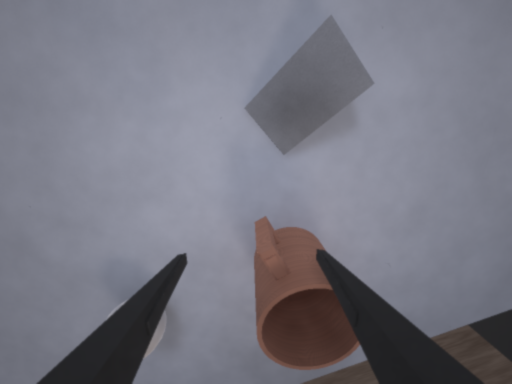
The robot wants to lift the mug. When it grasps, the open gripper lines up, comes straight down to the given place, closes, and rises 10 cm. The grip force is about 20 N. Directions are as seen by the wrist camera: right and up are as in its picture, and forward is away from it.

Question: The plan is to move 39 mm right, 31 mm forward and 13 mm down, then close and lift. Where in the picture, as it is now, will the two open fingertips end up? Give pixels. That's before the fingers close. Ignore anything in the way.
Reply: [252, 260] and [353, 257]

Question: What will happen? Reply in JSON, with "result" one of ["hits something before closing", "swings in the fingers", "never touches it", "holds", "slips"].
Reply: {"result": "holds"}

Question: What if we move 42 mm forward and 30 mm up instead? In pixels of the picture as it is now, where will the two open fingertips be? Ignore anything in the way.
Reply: [205, 203] and [300, 201]

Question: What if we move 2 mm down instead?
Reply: [187, 261] and [316, 257]

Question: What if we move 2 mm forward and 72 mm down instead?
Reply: [188, 372] and [314, 366]

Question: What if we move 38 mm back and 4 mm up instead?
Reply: [153, 281] and [344, 274]
